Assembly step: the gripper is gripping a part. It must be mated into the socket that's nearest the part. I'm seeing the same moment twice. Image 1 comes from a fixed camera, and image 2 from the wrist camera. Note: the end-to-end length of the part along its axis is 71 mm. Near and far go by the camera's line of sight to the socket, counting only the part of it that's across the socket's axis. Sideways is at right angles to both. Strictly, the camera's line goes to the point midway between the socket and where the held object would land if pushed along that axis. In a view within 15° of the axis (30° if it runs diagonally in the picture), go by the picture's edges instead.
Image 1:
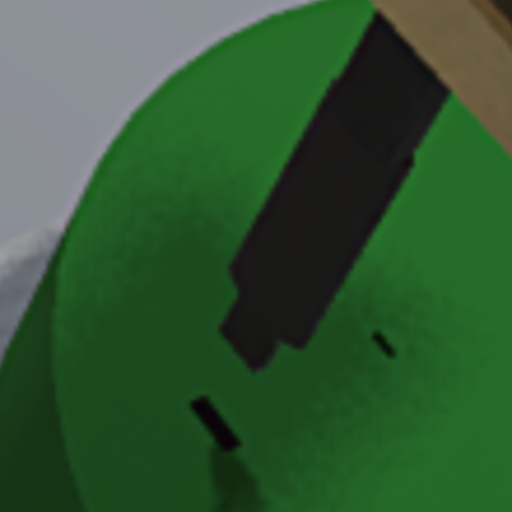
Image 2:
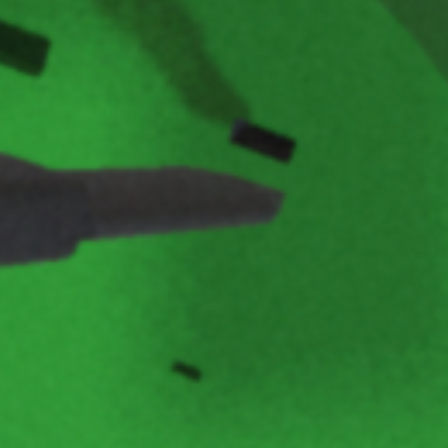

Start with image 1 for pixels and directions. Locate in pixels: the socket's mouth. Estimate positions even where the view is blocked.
(215, 424)
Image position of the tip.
(242, 349)
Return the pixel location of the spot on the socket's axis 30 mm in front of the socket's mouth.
(355, 183)
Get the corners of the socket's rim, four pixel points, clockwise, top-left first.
(186, 403), (205, 394), (243, 444), (224, 453)
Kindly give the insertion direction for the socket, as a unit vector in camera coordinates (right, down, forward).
[-0.28, 0.50, 0.82]
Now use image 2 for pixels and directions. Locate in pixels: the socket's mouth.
(262, 141)
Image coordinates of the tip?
(253, 192)
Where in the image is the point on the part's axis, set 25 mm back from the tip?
(55, 204)
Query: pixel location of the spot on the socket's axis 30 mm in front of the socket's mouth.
(27, 143)
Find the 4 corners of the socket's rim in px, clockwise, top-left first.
(235, 116), (298, 139), (289, 166), (226, 142)
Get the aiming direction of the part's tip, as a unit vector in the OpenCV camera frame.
[0.55, -0.05, 0.83]
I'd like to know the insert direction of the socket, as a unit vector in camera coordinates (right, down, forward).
[0.55, -0.05, 0.83]
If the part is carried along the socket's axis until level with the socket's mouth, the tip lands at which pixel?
(283, 190)
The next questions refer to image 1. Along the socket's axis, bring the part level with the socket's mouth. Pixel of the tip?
(221, 385)
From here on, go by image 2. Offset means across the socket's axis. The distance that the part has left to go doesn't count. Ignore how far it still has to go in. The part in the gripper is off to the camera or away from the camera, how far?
To the camera, 1.4 mm.
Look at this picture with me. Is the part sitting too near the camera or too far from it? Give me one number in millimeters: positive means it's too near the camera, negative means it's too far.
+1.4 mm
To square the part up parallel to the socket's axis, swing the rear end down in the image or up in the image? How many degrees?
Down, 0.2°
